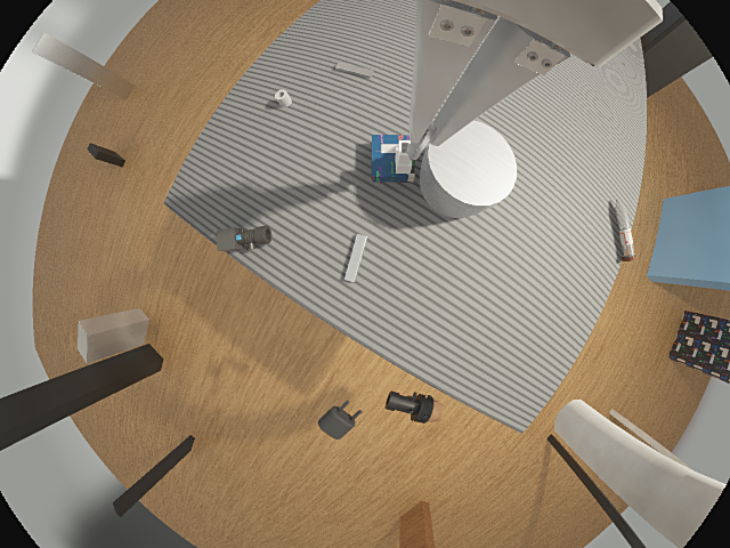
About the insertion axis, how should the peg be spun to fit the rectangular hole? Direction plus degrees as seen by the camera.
CW 18°

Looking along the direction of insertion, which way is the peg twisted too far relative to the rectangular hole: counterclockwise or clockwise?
counterclockwise

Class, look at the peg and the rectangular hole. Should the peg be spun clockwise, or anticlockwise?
clockwise

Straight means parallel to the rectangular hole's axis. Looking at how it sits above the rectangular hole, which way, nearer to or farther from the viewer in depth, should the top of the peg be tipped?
Toward the viewer

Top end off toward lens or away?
away

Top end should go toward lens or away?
toward

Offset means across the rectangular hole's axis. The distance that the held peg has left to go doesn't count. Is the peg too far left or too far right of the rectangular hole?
right

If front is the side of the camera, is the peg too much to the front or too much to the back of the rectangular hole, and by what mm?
Too much to the front, 7.1 mm.

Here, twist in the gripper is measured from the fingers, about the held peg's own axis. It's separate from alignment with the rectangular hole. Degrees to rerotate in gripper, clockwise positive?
+18°

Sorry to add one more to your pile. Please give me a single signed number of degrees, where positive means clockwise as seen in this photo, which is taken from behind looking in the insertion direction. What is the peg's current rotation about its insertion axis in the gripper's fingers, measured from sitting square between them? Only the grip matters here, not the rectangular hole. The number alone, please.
-18

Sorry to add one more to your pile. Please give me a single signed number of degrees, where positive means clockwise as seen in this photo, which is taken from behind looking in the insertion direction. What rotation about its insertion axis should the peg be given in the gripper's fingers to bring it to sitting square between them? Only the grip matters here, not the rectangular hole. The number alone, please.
18

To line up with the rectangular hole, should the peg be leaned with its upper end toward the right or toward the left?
Its upper end should be leaned toward the left.

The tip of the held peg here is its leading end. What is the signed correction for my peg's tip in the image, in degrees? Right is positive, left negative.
9°

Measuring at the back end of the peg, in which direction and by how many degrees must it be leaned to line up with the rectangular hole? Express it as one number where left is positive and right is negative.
+9°
